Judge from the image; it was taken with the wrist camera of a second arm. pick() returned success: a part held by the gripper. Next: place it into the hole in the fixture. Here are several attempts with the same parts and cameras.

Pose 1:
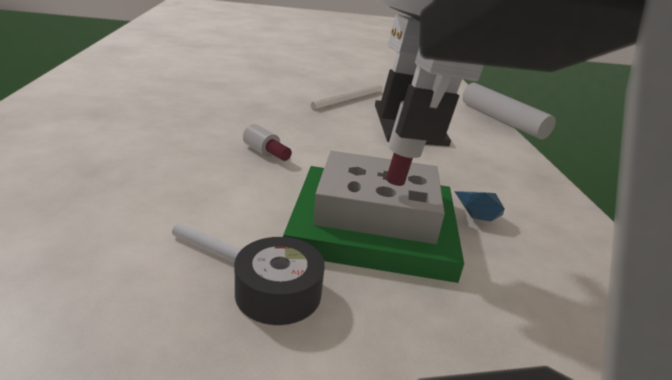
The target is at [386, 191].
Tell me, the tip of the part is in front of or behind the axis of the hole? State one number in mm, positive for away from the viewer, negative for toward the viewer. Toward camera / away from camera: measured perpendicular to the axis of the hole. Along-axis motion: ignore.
-1.8
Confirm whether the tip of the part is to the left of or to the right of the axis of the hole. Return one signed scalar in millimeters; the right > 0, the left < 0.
+4.1
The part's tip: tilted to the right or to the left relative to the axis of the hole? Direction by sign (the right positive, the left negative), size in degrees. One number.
-6
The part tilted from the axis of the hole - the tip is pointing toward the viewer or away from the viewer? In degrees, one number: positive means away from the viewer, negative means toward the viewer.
-4
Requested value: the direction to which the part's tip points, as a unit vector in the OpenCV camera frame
[-0.22, 0.87, 0.45]

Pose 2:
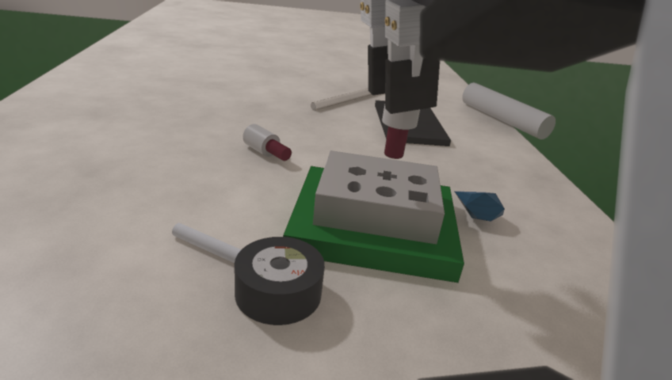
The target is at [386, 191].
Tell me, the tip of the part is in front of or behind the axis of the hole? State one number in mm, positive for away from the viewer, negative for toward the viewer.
+2.6
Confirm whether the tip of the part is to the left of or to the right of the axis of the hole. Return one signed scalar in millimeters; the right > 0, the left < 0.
+0.5
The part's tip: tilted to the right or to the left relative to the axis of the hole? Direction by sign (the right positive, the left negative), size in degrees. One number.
0
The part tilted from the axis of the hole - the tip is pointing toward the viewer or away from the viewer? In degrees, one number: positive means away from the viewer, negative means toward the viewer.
0
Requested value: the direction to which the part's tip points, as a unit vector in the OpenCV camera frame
[-0.10, 0.86, 0.49]

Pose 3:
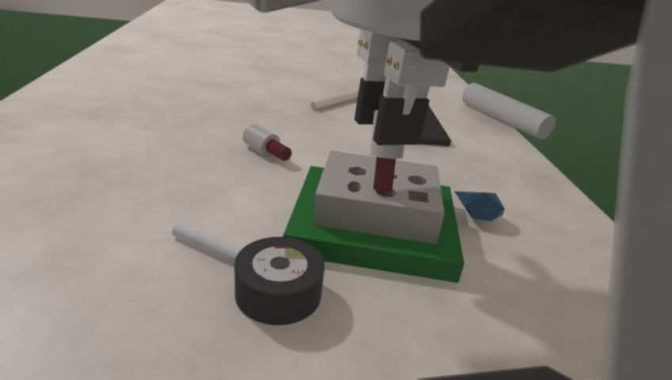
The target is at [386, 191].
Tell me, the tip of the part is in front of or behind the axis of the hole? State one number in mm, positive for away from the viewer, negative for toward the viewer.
-2.7
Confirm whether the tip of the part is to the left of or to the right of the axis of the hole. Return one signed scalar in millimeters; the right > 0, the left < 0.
-2.2
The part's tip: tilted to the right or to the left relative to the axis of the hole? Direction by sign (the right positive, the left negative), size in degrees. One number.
+4
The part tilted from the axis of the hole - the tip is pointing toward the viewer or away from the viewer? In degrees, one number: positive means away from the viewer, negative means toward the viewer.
-20
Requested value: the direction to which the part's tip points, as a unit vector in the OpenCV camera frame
[-0.09, 0.98, 0.17]

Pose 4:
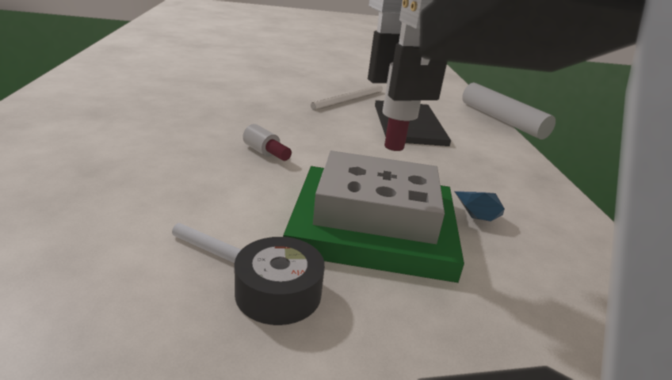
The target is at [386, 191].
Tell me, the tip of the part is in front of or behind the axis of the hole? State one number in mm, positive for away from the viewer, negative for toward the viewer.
0.0
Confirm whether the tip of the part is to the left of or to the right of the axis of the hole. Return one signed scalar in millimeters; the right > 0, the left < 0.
0.0
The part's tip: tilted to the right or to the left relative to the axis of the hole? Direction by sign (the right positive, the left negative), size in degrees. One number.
0
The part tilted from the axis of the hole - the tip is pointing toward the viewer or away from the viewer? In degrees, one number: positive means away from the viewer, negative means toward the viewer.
0
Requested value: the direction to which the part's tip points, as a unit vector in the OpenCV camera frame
[-0.10, 0.86, 0.49]

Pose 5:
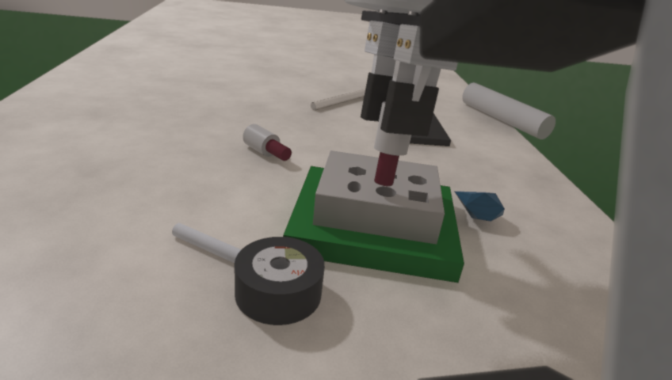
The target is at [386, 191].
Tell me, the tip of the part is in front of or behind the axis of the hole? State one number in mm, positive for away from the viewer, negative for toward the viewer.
-3.1
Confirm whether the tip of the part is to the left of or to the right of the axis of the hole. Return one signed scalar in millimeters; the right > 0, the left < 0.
-2.4
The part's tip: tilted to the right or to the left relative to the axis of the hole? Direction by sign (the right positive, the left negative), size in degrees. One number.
-2
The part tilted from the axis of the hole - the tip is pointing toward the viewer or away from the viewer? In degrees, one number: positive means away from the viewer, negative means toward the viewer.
-11
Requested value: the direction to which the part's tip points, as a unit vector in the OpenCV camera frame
[-0.16, 0.93, 0.33]

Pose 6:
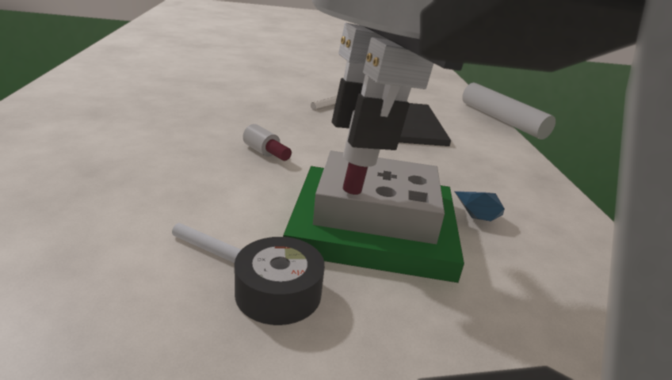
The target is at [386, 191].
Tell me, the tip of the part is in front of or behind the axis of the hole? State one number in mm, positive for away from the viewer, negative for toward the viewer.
-9.5
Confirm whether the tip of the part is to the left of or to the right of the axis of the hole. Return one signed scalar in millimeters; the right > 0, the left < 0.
-19.8
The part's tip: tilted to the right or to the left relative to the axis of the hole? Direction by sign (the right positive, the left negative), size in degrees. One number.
-5
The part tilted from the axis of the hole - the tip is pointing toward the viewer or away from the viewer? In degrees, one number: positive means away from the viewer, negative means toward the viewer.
-4
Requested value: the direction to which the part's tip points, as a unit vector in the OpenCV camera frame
[-0.20, 0.88, 0.44]

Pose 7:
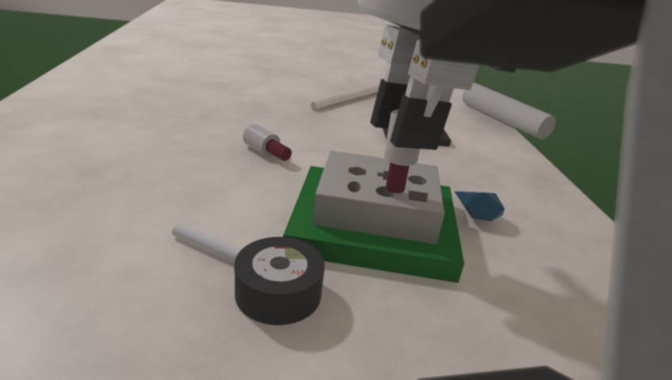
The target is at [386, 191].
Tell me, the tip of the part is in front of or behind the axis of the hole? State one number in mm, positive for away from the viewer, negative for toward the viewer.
-0.6
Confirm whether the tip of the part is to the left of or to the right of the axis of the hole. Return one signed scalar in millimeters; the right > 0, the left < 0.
+4.8
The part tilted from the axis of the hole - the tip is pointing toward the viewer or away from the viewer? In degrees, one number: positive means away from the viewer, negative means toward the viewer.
-2
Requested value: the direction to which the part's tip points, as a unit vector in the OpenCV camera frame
[-0.10, 0.88, 0.47]

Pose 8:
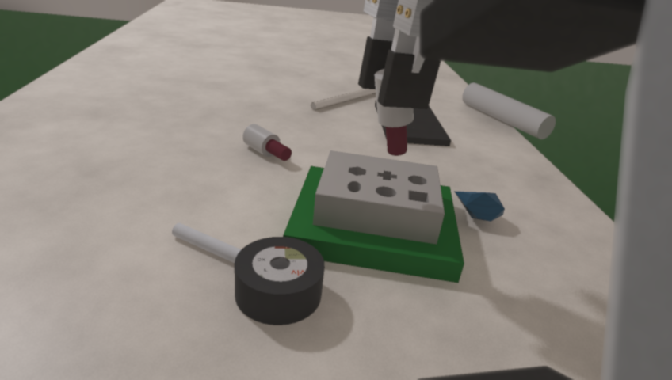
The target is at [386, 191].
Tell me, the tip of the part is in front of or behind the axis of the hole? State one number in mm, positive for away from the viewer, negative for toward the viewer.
+1.3
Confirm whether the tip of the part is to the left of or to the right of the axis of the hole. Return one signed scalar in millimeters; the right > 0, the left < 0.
+2.1
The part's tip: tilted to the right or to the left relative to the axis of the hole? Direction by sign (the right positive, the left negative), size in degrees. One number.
+12
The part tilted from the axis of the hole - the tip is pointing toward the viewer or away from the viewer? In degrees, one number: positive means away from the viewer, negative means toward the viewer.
+6
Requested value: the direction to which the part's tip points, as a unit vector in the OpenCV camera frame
[0.12, 0.83, 0.55]
